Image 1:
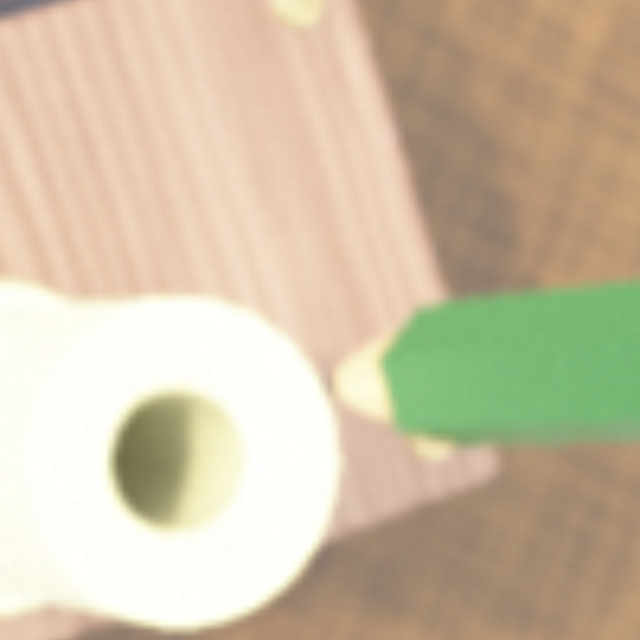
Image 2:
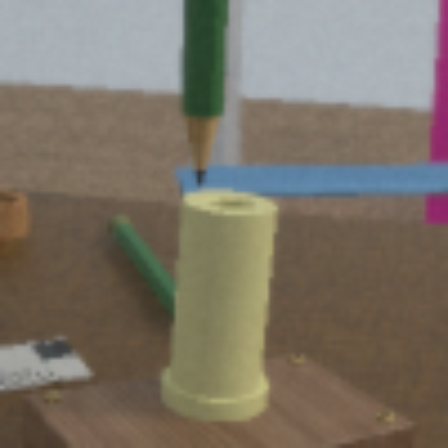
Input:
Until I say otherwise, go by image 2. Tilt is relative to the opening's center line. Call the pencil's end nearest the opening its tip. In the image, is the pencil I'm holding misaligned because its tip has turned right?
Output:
Yes
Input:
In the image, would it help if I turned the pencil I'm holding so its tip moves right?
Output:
No
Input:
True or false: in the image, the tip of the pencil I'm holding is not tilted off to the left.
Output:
True
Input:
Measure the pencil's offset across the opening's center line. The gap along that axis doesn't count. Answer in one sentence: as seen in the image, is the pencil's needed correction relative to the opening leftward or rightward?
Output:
Its needed correction is rightward.
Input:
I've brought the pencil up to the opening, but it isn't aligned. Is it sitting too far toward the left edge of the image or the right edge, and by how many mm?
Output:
The left edge, 7.2 mm
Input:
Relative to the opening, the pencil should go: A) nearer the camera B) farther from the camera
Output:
B
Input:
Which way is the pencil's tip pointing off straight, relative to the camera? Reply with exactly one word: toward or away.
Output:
away
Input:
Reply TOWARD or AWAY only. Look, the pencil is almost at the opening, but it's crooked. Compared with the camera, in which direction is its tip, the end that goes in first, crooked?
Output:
AWAY
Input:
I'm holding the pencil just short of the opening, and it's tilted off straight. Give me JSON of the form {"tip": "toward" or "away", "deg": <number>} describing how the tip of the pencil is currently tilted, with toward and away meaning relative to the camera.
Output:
{"tip": "away", "deg": 3}
